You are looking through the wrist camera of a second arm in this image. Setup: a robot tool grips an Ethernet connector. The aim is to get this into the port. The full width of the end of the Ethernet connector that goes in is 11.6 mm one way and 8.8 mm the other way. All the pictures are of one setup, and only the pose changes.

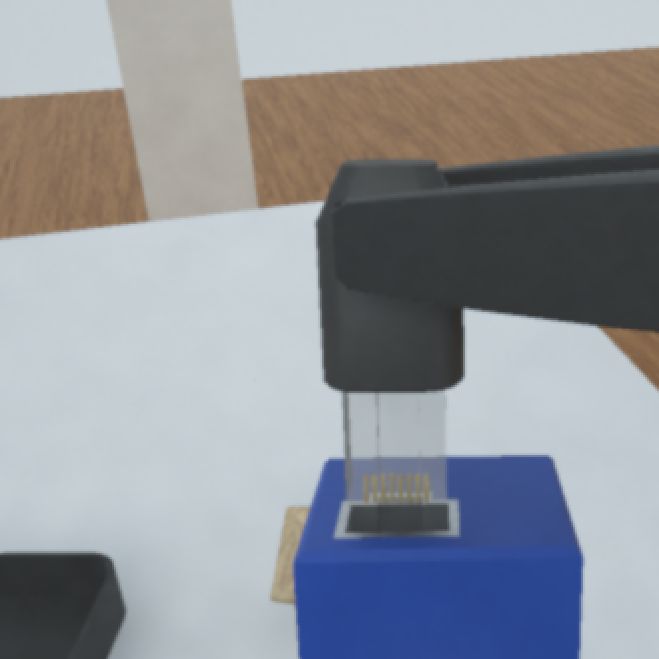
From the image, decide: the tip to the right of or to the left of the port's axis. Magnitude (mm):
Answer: 0.0 mm
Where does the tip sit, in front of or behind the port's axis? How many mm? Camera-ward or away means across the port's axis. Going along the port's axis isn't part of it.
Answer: 0.0 mm
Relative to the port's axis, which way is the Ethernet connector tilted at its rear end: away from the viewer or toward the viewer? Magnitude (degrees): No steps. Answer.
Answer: 0°
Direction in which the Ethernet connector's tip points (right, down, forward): [0.00, 0.96, 0.27]

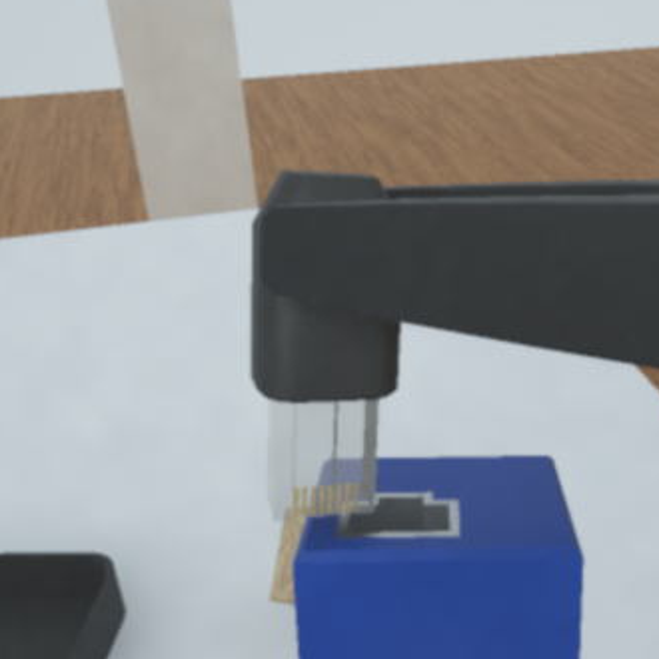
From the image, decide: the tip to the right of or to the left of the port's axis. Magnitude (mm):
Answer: 9.3 mm left
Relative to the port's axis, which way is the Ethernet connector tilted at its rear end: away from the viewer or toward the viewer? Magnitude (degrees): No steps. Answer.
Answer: 3° away
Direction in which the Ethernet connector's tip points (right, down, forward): [-0.06, 0.97, 0.22]

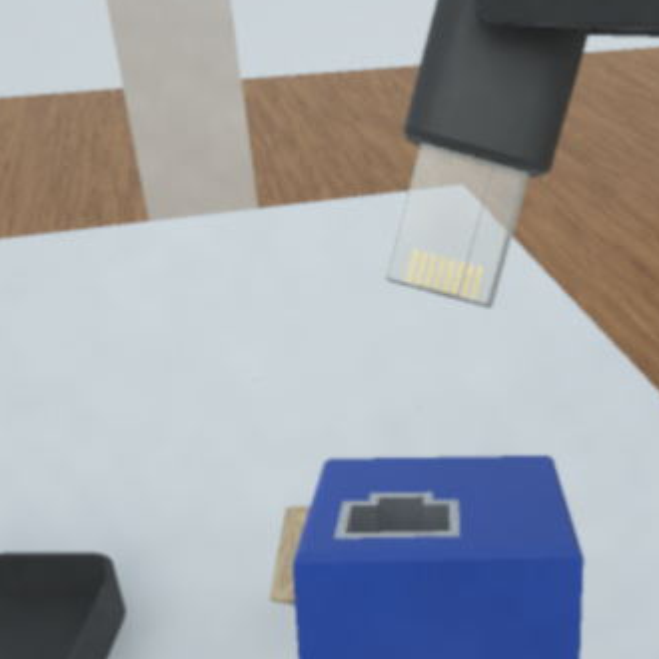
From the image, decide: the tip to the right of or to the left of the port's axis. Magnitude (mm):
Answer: 5.0 mm right
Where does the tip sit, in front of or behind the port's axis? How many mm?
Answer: 3.5 mm in front
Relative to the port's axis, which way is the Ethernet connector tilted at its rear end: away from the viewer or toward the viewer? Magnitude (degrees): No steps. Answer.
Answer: 8° away
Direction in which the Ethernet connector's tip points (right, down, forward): [-0.26, 0.96, 0.11]

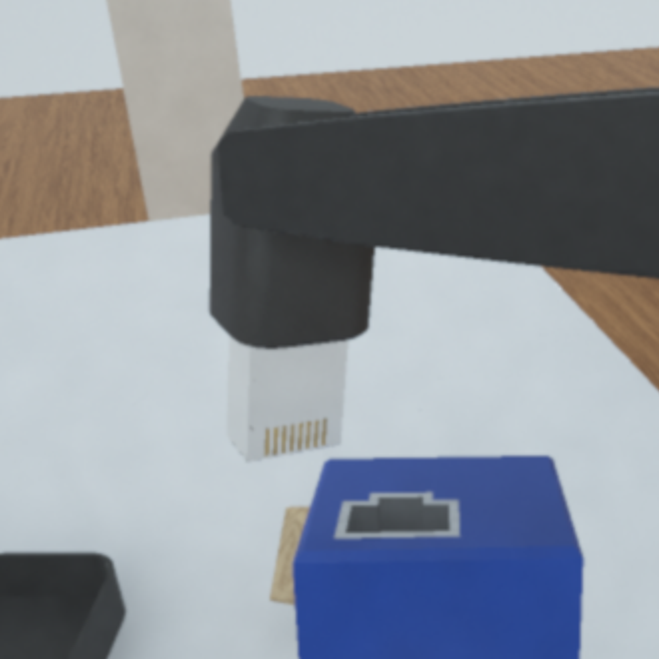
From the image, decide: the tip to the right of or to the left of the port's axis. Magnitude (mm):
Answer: 13.2 mm left
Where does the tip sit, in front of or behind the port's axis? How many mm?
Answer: 2.4 mm behind
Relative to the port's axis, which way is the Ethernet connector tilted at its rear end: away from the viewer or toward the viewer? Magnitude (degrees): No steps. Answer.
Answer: 7° toward
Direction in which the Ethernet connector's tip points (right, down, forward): [-0.12, 0.93, 0.36]

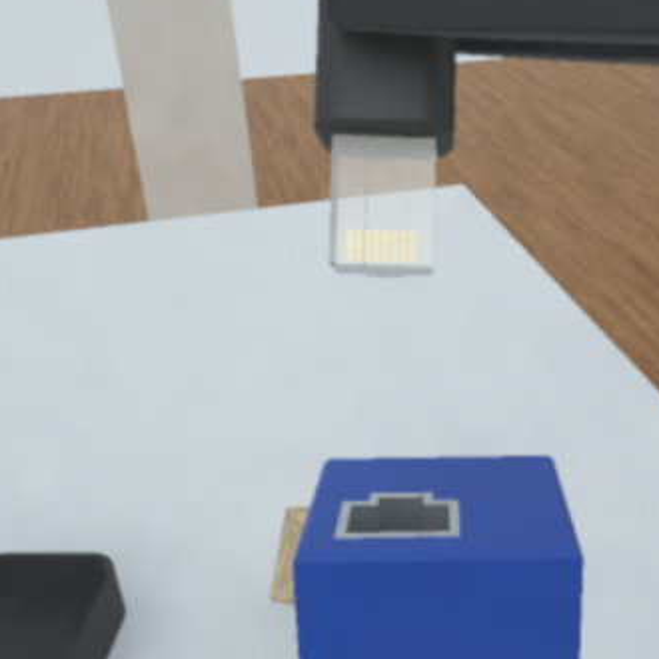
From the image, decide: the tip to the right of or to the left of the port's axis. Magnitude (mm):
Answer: 1.1 mm left
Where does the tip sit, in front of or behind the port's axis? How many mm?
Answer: 3.2 mm behind
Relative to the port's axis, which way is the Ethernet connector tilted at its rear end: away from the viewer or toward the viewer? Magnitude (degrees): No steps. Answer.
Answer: 20° away
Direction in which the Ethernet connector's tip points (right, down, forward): [-0.02, 1.00, -0.07]
